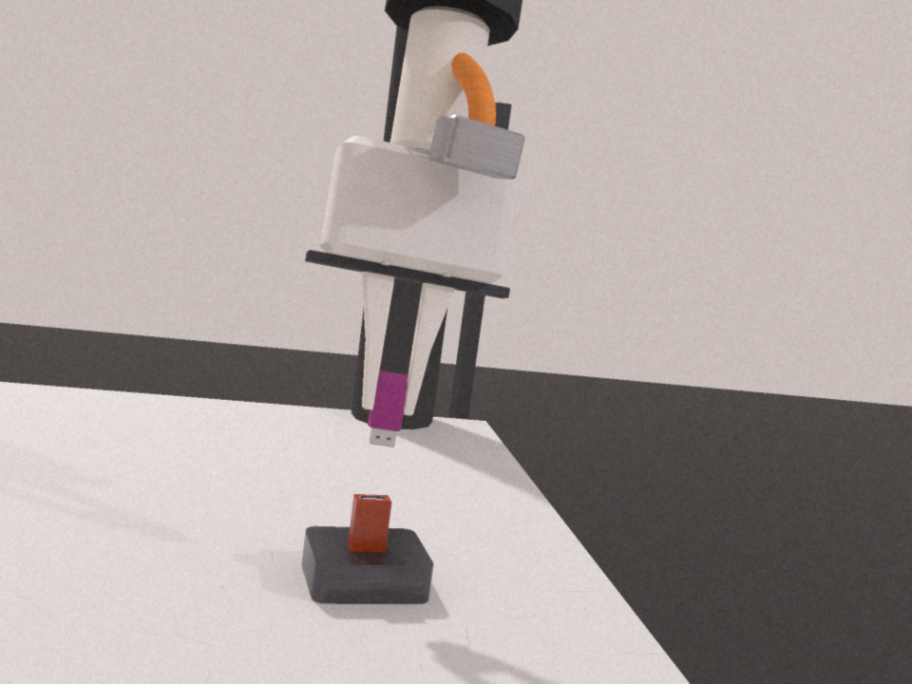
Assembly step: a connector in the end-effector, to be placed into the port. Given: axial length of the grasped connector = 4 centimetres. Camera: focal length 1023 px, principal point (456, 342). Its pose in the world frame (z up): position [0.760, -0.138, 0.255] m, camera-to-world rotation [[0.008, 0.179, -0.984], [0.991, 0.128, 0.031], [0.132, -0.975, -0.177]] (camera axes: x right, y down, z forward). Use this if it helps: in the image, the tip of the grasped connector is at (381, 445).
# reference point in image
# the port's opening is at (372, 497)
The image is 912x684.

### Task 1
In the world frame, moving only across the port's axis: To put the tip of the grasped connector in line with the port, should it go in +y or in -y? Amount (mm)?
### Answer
1 mm -y
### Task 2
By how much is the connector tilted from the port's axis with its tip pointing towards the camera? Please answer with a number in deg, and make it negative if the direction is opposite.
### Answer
12
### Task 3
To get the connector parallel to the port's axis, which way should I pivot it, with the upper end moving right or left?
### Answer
left
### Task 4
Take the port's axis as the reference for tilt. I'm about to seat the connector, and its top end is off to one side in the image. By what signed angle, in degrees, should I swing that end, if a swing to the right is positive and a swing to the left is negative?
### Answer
-2°
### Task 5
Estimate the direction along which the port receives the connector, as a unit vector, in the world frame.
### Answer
[0.00, 0.00, -1.00]
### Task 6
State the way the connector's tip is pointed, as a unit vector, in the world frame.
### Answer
[0.22, -0.03, -0.98]
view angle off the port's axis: 71°
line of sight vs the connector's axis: 86°
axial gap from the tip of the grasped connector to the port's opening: 30 mm
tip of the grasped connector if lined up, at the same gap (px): (379, 444)
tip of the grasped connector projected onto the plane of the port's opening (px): (374, 498)
